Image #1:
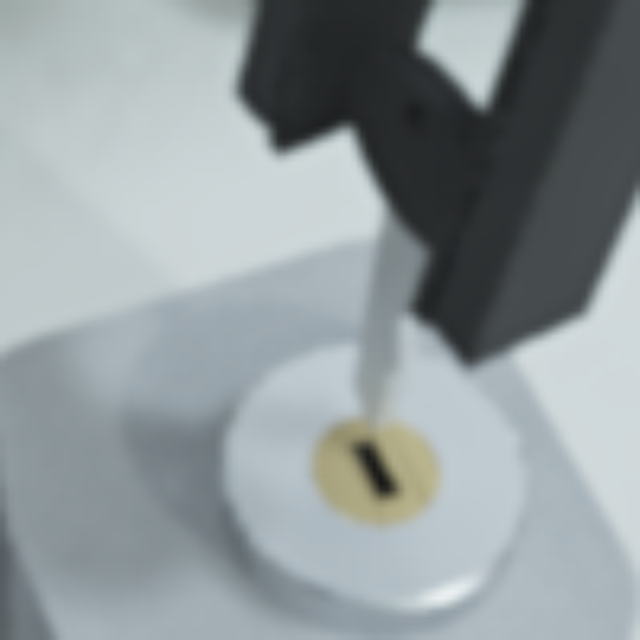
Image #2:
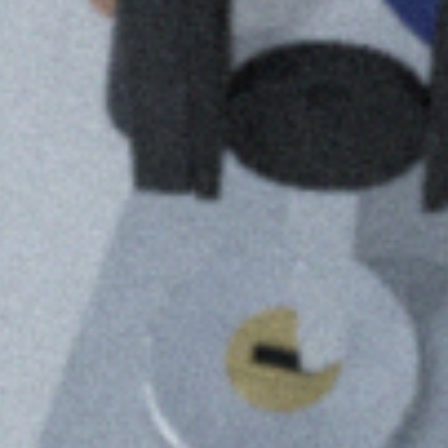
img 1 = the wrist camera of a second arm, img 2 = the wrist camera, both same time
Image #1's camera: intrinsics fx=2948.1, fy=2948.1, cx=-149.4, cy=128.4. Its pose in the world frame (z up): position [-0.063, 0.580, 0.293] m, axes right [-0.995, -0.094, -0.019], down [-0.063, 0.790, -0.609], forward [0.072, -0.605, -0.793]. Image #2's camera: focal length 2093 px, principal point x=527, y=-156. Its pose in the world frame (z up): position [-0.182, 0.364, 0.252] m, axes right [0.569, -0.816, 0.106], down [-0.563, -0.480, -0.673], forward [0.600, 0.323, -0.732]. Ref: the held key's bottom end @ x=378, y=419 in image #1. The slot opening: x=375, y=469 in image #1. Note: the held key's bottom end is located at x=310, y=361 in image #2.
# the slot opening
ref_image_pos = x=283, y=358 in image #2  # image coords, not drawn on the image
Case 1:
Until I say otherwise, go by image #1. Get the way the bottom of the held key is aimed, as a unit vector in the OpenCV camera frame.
[0.04, 0.60, 0.80]
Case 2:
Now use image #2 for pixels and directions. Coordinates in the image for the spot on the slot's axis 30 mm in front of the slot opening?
x=289, y=204
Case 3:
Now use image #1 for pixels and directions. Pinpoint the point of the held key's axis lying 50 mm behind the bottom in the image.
x=439, y=98
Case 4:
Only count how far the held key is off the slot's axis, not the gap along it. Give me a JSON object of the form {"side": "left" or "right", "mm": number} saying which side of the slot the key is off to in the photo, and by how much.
{"side": "left", "mm": 0.8}
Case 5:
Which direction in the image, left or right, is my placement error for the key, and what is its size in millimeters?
Left, 0.8 mm
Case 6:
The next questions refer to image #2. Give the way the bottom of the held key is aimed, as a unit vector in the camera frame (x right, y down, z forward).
[-0.11, 0.69, 0.71]
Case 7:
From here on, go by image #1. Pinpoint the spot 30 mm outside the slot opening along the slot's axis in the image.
x=417, y=291
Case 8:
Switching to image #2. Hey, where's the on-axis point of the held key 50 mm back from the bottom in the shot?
x=330, y=66
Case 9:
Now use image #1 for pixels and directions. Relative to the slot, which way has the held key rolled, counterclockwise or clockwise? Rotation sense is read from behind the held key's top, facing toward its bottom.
counterclockwise
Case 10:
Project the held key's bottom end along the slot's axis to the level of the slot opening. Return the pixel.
x=374, y=438
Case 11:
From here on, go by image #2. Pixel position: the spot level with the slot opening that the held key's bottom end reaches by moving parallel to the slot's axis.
x=309, y=377
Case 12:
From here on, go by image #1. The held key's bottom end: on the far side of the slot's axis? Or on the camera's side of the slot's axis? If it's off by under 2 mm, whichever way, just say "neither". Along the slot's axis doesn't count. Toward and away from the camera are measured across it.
far side
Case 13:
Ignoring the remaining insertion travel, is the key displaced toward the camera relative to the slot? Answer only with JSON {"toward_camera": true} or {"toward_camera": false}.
{"toward_camera": false}
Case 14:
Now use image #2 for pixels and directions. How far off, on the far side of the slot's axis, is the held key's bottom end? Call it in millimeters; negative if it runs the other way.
-2.0
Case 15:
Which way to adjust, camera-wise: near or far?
Far.
